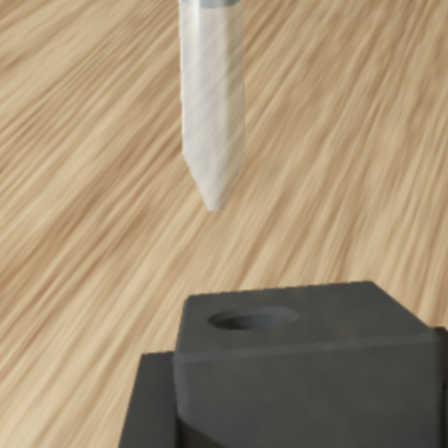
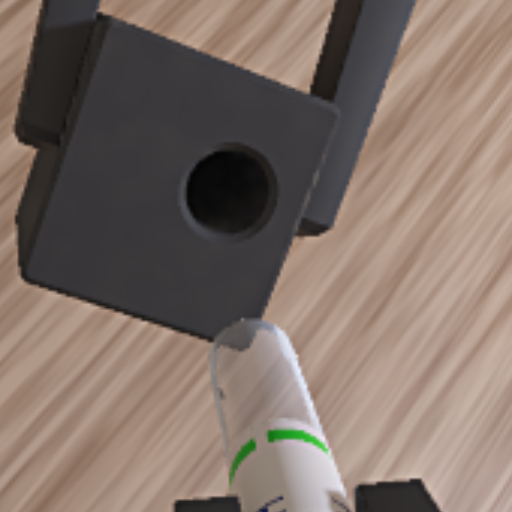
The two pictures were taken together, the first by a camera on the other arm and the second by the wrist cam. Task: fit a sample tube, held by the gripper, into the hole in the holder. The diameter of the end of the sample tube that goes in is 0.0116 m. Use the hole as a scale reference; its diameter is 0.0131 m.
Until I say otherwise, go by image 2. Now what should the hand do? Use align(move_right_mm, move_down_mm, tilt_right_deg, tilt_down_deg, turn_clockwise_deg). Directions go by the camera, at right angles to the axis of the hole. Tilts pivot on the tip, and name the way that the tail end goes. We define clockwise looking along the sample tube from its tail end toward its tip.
align(1.1, -16.2, 5, -6, 0)
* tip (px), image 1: (216, 210)
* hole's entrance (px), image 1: (253, 317)
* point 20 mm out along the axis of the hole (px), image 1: (244, 196)
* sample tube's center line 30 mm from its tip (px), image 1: (212, 46)
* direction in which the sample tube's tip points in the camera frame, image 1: [0.02, 1.00, 0.04]
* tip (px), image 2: (242, 329)
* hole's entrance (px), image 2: (229, 193)
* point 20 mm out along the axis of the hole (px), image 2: (257, 220)
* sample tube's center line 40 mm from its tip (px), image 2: (280, 470)
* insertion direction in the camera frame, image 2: [-0.17, -0.32, 0.93]
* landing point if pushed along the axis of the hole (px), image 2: (221, 298)
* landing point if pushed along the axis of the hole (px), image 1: (223, 299)
